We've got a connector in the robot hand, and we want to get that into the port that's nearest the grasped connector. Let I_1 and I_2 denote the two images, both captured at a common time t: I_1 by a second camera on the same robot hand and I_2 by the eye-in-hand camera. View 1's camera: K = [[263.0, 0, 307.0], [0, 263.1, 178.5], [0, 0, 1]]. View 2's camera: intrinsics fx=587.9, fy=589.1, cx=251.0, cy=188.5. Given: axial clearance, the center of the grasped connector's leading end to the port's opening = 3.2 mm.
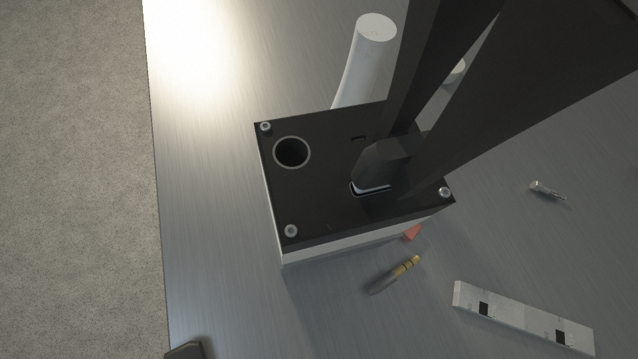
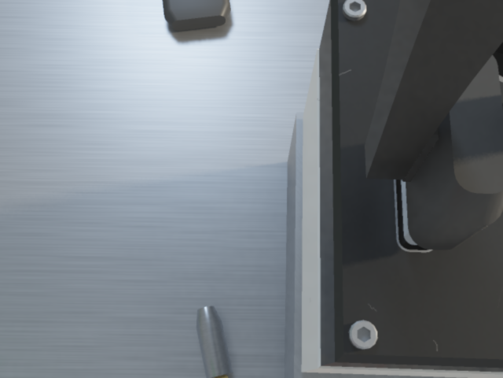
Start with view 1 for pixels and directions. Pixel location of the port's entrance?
(376, 184)
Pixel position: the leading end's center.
(378, 181)
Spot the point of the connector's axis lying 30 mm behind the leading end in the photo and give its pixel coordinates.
(404, 151)
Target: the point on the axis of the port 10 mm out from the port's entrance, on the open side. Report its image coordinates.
(383, 176)
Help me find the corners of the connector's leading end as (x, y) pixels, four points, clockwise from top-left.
(351, 180), (400, 169), (405, 182), (356, 194)
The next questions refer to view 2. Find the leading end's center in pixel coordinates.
(417, 186)
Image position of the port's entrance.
(413, 191)
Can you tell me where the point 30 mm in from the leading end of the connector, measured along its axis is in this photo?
(466, 129)
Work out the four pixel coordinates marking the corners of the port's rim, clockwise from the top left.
(393, 135), (428, 136), (435, 250), (398, 249)
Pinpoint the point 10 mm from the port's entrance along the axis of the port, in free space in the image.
(426, 176)
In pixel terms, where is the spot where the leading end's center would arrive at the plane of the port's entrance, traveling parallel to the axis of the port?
(413, 191)
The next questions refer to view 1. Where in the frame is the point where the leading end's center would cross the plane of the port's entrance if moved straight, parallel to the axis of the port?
(376, 184)
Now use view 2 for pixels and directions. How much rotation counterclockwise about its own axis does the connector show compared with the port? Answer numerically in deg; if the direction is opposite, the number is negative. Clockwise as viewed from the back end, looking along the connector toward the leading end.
0
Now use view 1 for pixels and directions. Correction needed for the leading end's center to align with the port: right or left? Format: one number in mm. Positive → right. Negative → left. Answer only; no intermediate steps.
0.0
